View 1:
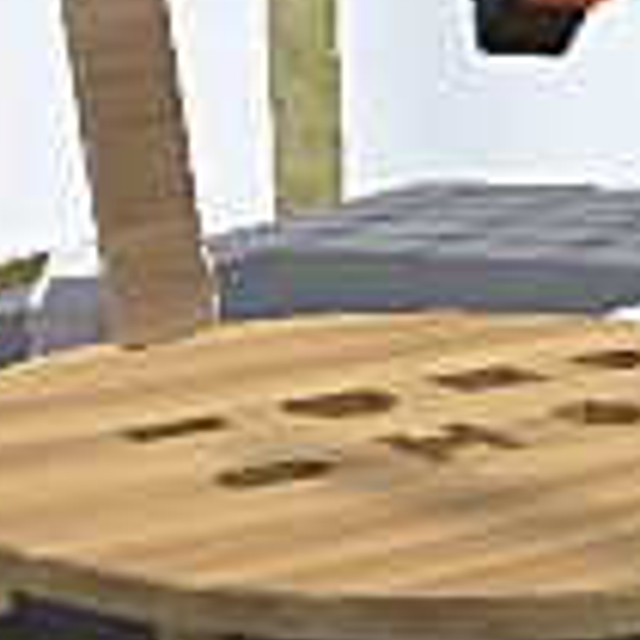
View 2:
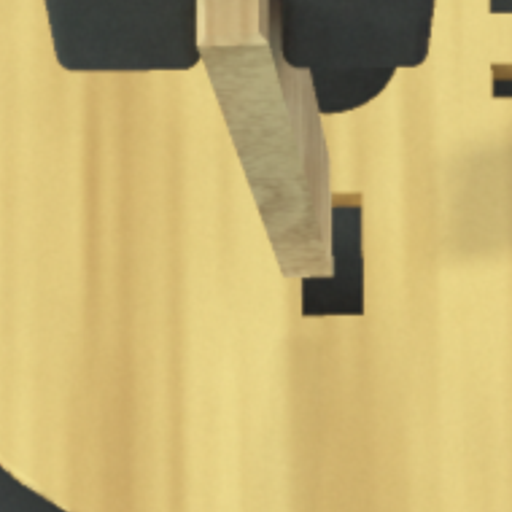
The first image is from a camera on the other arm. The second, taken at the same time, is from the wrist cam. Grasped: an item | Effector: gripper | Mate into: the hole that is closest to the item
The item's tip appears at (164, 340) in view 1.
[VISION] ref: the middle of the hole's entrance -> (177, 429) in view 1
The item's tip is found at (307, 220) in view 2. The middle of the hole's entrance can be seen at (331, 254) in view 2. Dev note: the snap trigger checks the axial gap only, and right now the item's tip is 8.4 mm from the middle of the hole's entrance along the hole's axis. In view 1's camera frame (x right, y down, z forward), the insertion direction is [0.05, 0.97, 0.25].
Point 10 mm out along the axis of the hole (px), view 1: (172, 327)
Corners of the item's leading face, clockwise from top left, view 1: (119, 348), (196, 330), (210, 333), (131, 351)
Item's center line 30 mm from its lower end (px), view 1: (118, 32)
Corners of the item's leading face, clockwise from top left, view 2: (287, 169), (324, 167), (326, 271), (289, 273)
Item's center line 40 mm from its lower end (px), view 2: (258, 52)
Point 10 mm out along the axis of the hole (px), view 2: (329, 212)
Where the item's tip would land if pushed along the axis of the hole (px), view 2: (310, 254)
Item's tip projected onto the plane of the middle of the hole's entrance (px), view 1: (168, 425)
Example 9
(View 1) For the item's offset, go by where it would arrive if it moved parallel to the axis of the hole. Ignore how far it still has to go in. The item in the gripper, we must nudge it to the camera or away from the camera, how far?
To the camera, 1.7 mm.
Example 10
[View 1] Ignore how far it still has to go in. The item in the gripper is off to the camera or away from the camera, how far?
Away from the camera, 1.7 mm.
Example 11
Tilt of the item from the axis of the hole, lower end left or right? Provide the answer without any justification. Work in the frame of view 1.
Right
